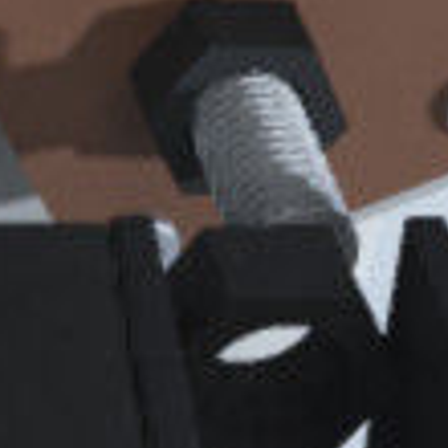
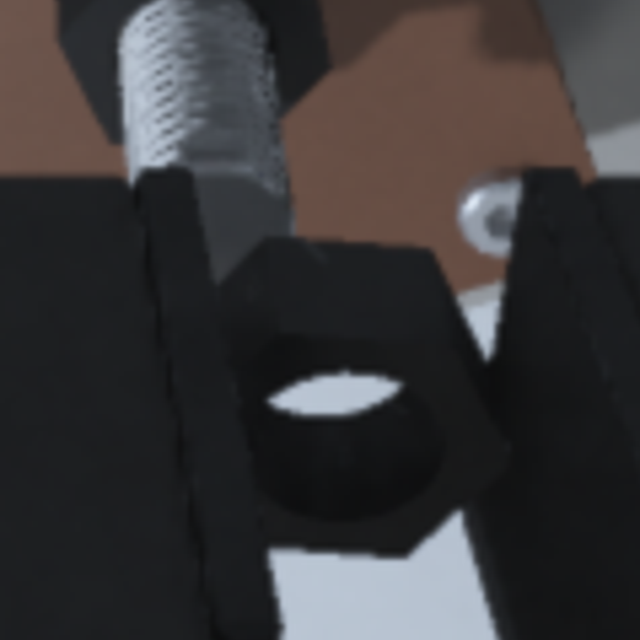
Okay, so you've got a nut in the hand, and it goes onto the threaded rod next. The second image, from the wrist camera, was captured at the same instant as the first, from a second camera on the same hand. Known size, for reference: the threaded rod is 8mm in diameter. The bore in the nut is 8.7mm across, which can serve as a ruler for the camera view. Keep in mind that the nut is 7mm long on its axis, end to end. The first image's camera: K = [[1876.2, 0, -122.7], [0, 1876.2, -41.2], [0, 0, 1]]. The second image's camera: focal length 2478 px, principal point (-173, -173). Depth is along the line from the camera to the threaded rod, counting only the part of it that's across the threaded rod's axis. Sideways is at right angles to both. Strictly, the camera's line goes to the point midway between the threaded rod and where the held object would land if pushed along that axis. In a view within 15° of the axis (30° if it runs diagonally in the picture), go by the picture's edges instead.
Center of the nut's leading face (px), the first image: (249, 306)
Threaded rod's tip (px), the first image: (301, 259)
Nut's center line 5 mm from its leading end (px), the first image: (269, 363)
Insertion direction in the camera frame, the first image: [-0.06, -0.51, 0.86]
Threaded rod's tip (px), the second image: (214, 233)
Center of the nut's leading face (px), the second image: (326, 344)
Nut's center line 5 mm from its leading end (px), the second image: (339, 420)
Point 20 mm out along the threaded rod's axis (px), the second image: (250, 545)
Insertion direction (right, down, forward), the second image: [0.06, -0.50, 0.86]
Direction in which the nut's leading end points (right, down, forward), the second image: [0.06, -0.50, 0.86]
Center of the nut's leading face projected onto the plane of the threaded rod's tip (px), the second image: (313, 261)
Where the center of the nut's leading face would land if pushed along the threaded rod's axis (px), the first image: (228, 243)
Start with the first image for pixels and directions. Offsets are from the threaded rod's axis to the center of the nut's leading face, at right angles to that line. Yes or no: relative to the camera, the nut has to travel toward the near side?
No
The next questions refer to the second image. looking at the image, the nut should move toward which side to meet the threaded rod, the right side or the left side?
the left side
